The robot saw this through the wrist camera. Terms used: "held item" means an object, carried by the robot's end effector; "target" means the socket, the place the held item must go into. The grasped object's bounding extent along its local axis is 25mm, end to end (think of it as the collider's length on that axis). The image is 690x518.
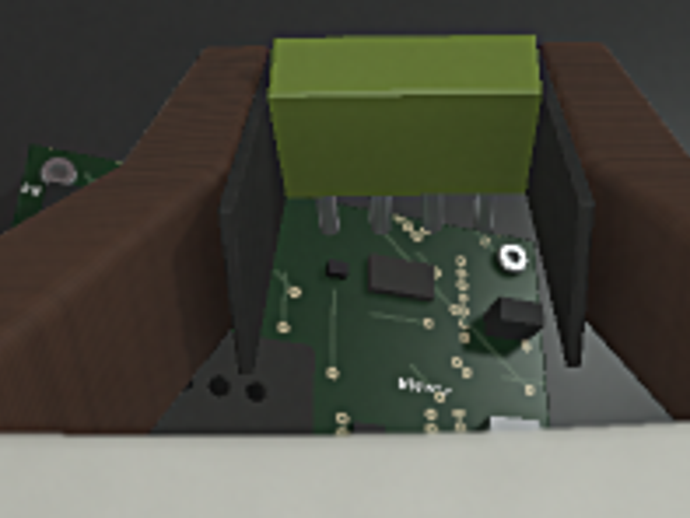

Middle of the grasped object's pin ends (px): [406, 225]
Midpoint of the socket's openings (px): [200, 383]
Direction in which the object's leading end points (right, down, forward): [-0.08, 0.51, 0.86]
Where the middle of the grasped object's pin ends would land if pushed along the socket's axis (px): [288, 393]
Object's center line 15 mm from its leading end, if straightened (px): [467, 140]
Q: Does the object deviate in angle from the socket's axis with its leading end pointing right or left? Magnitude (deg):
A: 21° right
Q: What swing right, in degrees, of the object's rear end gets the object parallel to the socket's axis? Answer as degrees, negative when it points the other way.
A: 21
